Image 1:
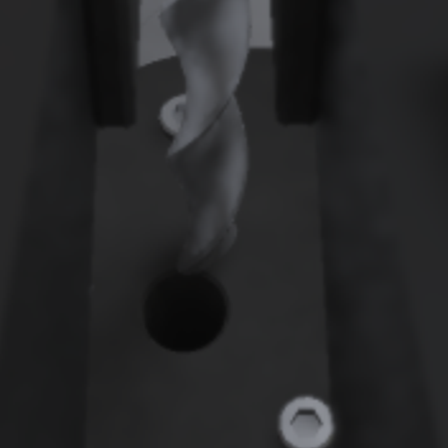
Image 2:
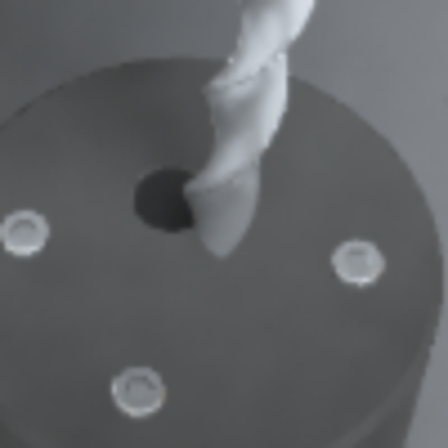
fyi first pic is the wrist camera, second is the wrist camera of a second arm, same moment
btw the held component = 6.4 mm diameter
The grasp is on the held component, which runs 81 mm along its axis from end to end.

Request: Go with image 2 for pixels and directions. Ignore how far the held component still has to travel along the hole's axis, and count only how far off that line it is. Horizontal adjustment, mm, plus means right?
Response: -4 mm
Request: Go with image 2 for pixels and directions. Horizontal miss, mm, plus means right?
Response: 4 mm
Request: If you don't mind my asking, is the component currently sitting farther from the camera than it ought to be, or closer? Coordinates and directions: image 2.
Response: closer
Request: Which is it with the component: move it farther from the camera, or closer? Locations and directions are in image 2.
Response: Move it farther from the camera, 4 mm.
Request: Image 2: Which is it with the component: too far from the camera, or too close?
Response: Too close to the camera, 4 mm.
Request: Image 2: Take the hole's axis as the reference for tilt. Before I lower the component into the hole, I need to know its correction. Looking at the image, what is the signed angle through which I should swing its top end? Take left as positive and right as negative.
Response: 5°
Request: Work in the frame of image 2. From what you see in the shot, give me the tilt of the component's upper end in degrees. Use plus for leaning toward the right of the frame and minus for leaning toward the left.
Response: 5°
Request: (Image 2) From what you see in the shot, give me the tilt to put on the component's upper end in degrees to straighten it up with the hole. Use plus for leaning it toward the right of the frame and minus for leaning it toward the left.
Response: -5°
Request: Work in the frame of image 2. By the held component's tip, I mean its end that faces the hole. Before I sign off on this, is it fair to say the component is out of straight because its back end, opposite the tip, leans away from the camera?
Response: No
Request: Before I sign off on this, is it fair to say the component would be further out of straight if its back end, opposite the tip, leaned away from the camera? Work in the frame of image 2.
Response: No
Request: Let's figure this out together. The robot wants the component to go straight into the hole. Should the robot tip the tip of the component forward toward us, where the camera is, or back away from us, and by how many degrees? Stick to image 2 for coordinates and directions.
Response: Forward toward us, 4 degrees.
